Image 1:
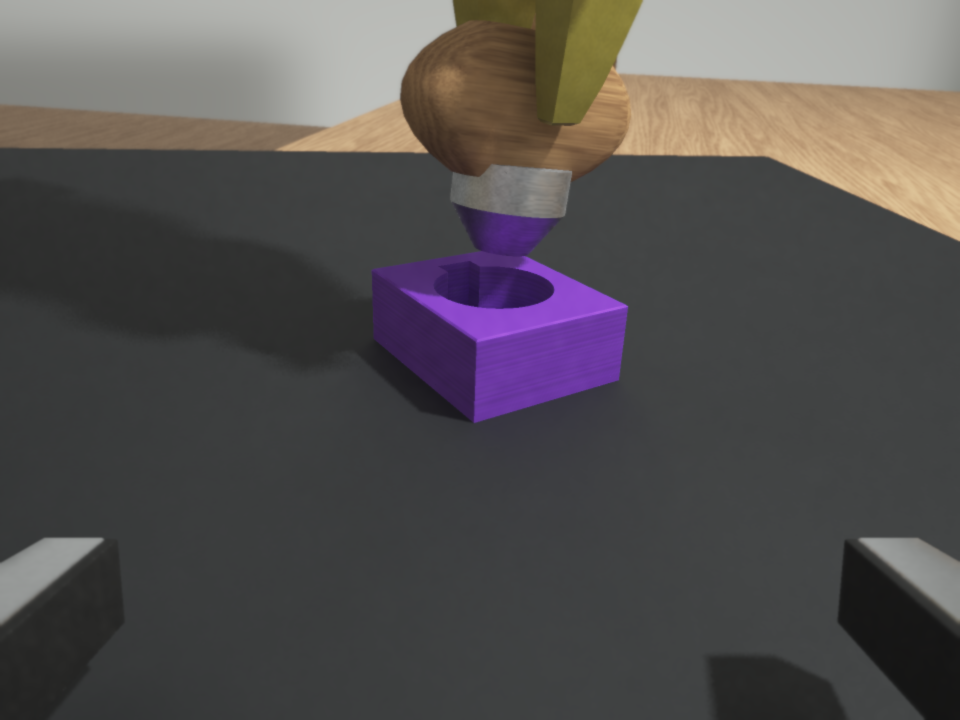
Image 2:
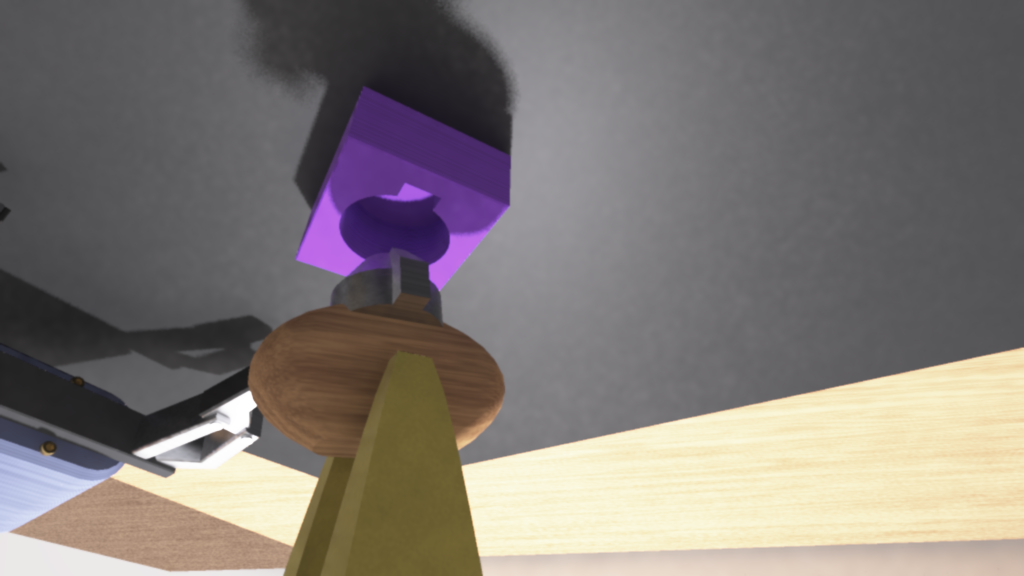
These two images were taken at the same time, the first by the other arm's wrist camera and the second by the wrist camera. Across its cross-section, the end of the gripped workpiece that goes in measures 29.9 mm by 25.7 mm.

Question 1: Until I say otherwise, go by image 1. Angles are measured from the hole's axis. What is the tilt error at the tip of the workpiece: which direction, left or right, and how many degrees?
Left, 5°

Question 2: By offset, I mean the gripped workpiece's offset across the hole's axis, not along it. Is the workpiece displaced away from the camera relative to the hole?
No

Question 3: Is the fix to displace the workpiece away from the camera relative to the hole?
Yes

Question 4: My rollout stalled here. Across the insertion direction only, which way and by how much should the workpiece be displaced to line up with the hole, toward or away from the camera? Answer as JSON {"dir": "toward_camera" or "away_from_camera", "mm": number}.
{"dir": "away_from_camera", "mm": 2}

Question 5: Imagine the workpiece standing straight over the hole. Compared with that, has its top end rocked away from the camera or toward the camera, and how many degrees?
Away from the camera, 7 degrees.

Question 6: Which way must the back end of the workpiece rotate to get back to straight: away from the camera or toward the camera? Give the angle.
Toward the camera, 7°

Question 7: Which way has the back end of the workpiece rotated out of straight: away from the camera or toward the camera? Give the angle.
Away from the camera, 7°

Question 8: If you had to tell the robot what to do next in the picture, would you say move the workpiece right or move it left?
I'd say move it left.
